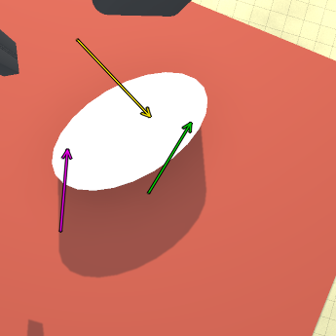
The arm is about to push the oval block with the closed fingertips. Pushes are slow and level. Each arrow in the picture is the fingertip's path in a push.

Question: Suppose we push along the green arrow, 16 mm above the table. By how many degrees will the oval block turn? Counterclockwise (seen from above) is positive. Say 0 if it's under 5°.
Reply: 18
